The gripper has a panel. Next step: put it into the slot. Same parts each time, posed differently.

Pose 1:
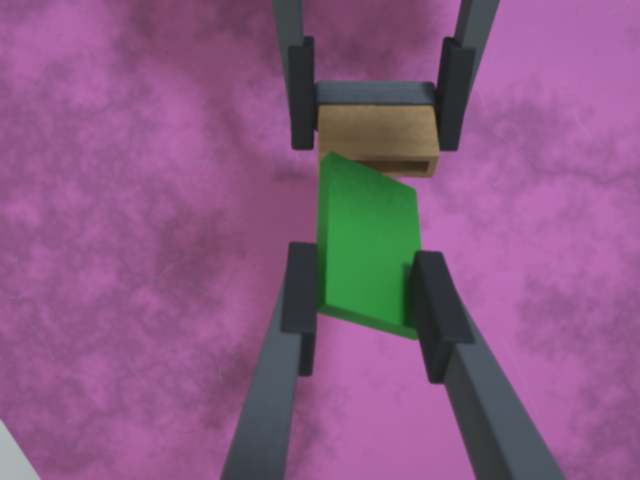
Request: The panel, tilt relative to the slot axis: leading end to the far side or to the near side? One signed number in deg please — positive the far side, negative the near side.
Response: 4
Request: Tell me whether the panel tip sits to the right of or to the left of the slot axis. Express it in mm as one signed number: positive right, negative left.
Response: -3
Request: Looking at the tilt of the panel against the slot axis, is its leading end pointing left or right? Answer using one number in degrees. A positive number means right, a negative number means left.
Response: 1
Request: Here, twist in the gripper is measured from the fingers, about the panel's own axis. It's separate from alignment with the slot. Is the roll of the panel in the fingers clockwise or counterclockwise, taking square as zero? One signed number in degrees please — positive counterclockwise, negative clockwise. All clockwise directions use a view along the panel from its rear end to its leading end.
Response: -27
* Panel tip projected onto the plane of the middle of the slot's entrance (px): (368, 161)

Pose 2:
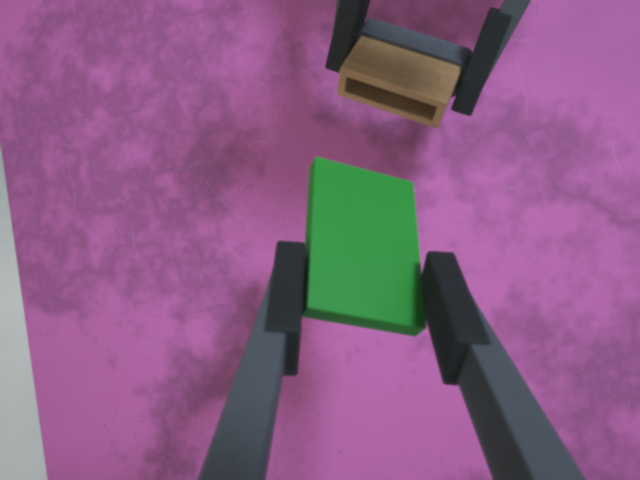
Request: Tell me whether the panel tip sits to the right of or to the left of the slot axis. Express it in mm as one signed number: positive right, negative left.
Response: 3
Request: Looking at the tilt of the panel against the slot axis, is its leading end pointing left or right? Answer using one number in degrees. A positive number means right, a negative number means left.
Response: -21
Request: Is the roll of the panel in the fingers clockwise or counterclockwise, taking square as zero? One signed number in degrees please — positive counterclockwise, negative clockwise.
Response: -15
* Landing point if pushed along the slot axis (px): (395, 107)

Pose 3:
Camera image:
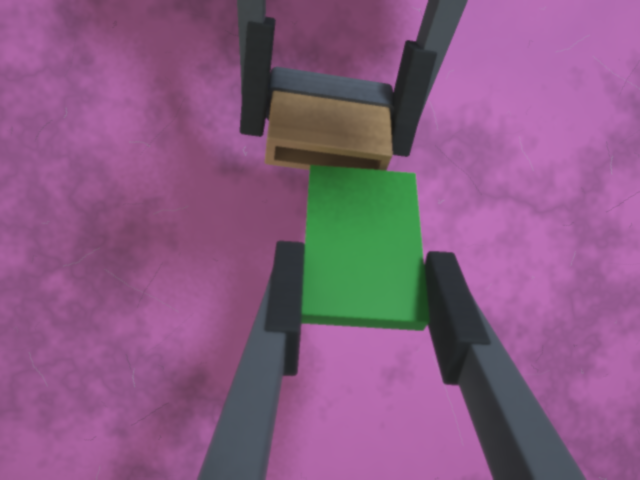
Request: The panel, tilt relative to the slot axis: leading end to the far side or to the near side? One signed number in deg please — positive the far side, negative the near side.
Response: 0
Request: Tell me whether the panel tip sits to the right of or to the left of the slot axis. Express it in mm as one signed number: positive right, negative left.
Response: 11
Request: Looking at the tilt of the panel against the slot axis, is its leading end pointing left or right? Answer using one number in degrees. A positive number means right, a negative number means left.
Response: 0
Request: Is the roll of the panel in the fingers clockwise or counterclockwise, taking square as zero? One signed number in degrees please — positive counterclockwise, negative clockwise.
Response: 0
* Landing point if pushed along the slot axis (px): (361, 168)

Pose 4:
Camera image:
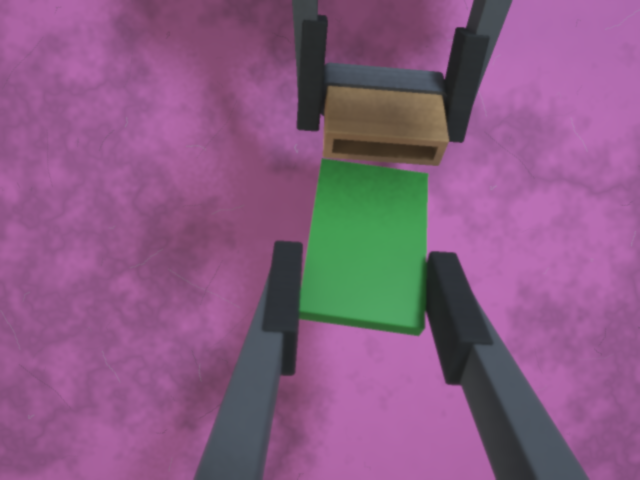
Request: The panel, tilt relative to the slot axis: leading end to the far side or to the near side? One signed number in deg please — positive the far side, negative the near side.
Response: -3
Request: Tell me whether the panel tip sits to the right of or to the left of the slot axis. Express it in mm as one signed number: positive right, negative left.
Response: -4
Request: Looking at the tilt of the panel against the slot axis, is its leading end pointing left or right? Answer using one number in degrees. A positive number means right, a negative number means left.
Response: 6
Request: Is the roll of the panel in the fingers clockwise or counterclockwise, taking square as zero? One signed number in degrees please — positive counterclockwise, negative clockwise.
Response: 0
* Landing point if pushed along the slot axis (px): (372, 151)

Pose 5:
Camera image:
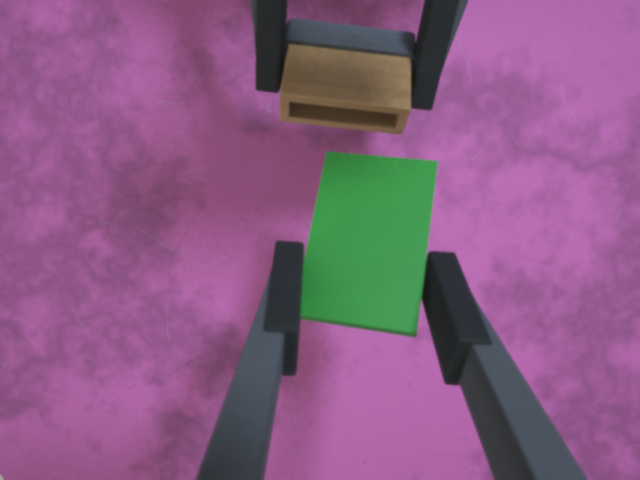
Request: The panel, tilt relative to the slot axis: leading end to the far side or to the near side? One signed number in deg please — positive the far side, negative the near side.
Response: -9
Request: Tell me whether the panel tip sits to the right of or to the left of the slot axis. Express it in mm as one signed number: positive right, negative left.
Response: 12
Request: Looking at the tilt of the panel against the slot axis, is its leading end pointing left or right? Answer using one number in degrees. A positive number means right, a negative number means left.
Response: 6
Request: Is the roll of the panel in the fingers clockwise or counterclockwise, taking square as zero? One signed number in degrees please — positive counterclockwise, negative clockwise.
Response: 13
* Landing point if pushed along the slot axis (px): (382, 129)

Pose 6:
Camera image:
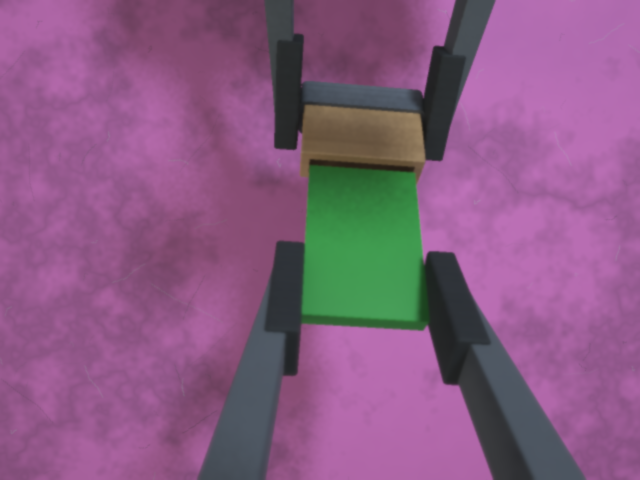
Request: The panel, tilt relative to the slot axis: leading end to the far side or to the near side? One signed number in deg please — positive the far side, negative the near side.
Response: 0
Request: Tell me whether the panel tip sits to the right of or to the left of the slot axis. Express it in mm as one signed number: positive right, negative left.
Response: 0
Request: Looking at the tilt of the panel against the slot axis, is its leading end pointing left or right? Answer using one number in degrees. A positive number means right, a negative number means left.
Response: 0
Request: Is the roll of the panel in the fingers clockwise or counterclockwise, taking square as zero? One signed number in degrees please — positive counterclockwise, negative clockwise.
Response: 0
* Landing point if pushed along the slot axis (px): (361, 169)

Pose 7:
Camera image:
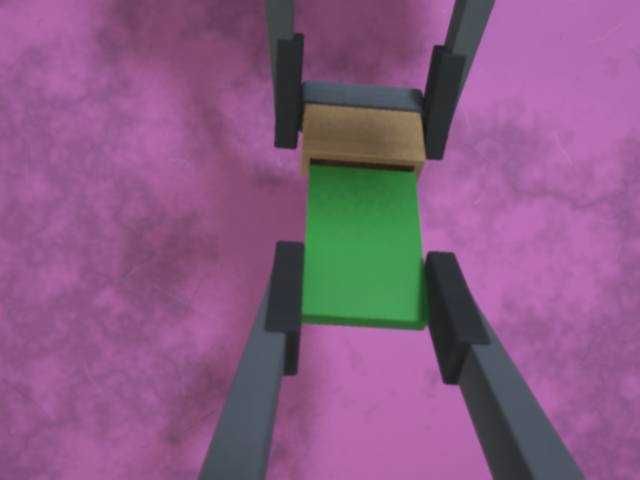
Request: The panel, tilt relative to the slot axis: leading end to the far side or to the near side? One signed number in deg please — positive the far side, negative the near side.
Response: 0
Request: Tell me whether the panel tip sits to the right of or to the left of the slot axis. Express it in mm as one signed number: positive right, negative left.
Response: 0
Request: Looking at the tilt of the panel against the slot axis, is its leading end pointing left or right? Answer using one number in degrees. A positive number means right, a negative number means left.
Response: 0
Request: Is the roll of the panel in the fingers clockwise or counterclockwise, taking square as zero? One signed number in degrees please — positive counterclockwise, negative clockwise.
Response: 0
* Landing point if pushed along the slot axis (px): (361, 168)

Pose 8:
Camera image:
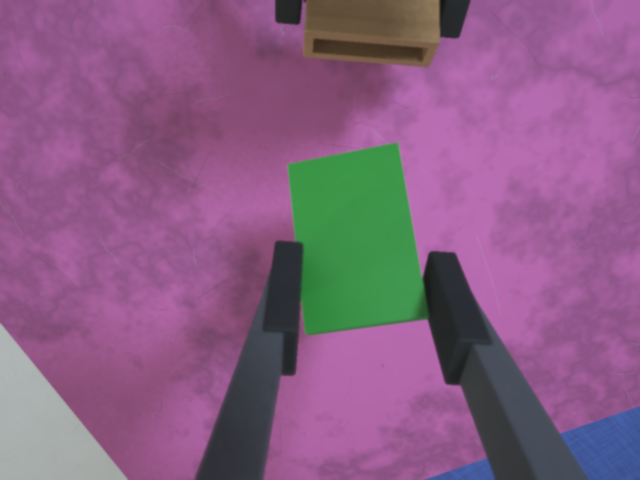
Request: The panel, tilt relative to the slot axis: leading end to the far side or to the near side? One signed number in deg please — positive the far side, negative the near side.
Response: 0
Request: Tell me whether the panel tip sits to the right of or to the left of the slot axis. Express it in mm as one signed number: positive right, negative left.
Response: -6
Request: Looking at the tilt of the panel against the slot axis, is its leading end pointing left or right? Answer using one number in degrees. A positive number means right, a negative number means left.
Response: -10
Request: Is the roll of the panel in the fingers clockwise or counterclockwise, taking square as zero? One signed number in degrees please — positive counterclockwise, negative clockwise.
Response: 15
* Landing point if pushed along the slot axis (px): (347, 70)
